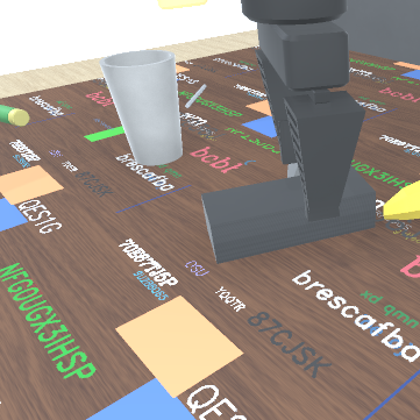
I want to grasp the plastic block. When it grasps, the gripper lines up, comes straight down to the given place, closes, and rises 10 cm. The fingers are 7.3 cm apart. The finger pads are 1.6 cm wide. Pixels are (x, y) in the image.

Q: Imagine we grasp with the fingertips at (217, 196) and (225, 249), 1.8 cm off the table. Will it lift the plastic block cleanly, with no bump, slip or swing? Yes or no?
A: Yes
